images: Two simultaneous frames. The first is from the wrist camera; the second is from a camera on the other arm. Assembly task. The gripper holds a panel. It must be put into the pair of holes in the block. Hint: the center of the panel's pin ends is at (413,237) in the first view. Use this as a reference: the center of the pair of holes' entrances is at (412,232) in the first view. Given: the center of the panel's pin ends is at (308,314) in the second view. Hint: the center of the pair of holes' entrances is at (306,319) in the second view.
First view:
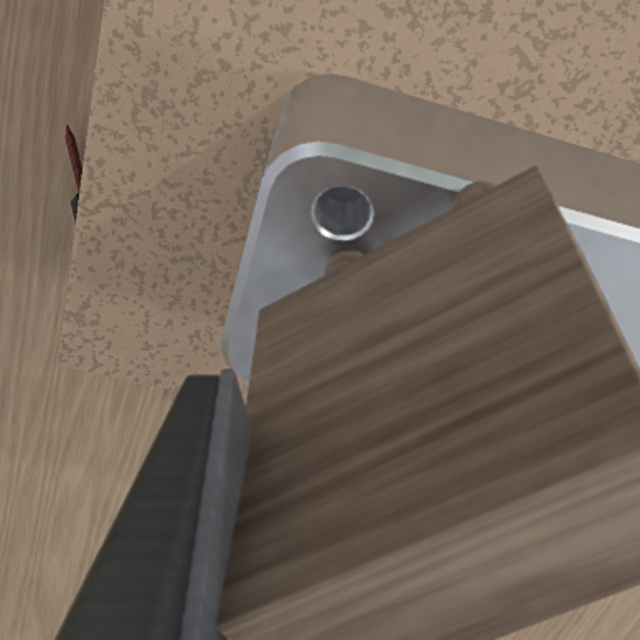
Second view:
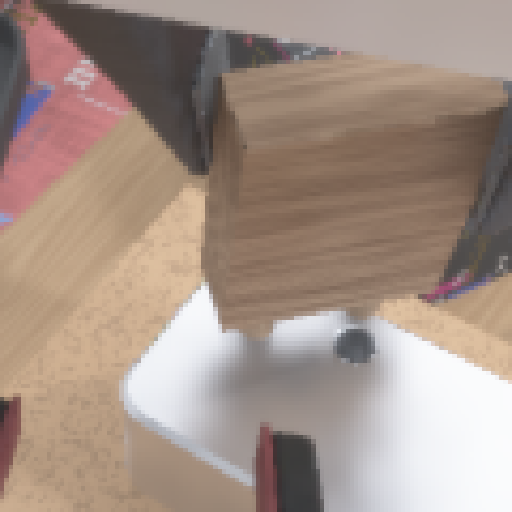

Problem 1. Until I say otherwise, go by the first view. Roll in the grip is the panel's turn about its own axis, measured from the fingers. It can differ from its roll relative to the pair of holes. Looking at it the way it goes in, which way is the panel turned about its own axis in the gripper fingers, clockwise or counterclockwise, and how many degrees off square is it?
30° counterclockwise
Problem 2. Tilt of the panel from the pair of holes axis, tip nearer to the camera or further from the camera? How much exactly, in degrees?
1° nearer
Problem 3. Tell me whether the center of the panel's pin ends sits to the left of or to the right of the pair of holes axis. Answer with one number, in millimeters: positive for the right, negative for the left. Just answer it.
0
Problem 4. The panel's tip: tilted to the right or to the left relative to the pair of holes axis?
Left
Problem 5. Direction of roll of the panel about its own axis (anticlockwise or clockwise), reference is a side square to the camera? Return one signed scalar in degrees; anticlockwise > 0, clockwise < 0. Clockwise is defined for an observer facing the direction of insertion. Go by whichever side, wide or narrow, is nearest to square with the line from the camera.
+22
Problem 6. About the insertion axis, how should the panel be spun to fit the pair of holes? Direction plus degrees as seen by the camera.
CW 48°
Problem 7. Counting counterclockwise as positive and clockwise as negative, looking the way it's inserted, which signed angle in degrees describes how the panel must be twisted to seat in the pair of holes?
-48°
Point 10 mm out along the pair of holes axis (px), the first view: (415,267)
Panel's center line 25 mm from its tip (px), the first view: (430,343)
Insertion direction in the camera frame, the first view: [-0.02, -0.51, 0.86]
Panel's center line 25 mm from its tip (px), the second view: (328,233)
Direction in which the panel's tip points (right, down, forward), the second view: [-0.03, 0.45, 0.89]
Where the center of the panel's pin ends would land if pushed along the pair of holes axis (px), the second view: (307,319)
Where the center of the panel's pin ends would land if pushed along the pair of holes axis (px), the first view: (413,232)
